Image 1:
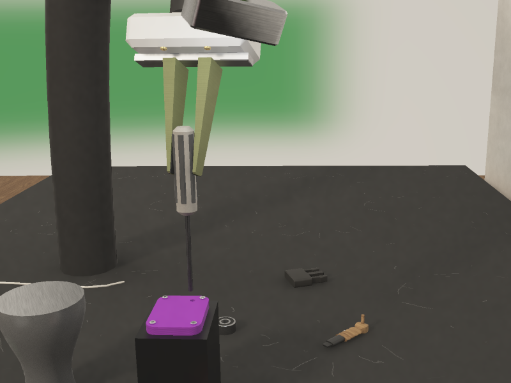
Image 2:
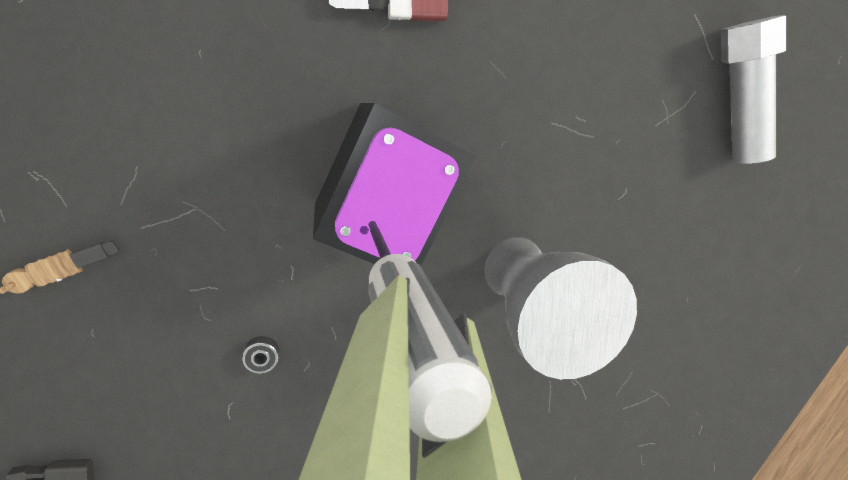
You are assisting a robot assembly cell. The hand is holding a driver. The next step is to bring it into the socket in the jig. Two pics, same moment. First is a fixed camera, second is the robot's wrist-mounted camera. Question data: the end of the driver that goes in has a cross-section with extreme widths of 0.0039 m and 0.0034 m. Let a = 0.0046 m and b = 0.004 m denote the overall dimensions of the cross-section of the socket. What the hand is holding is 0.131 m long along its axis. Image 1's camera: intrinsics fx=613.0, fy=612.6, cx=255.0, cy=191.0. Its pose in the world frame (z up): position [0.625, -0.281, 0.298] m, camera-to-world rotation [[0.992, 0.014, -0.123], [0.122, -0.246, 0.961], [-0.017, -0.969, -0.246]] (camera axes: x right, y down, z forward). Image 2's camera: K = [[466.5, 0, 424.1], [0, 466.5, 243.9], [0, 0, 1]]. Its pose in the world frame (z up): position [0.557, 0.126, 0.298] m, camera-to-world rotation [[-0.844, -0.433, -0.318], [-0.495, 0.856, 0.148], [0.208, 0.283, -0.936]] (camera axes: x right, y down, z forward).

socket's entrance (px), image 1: (192, 300)
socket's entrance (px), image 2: (364, 230)
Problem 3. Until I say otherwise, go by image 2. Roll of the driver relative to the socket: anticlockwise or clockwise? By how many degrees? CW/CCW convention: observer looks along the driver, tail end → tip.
Hard to tell from this view: somewhere between 38° clockwise and 9° clockwise. I'd look again from closer, or from another side.
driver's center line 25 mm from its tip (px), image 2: (379, 240)
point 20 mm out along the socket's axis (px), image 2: (368, 242)
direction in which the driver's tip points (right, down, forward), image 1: [0.02, 0.97, 0.25]
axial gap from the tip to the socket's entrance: 11.0 mm
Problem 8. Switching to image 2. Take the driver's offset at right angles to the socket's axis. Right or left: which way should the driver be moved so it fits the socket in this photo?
left
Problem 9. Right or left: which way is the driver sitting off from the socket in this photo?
right
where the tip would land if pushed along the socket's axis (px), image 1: (191, 303)
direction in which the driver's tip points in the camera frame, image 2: [-0.21, -0.28, 0.94]
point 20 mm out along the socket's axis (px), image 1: (191, 277)
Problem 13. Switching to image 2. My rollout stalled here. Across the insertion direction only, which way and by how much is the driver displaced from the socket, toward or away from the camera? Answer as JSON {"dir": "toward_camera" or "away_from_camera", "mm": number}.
{"dir": "toward_camera", "mm": 4.1}
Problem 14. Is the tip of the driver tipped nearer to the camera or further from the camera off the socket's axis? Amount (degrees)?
0°
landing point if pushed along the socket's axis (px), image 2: (369, 218)
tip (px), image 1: (190, 290)
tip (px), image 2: (372, 224)
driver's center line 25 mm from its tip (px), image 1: (189, 261)
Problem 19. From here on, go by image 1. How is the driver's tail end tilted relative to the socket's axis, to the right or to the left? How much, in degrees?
0°
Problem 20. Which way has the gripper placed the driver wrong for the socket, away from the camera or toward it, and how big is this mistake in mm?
Toward the camera, 5.8 mm.
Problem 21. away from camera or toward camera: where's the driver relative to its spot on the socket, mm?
toward camera, 5.8 mm
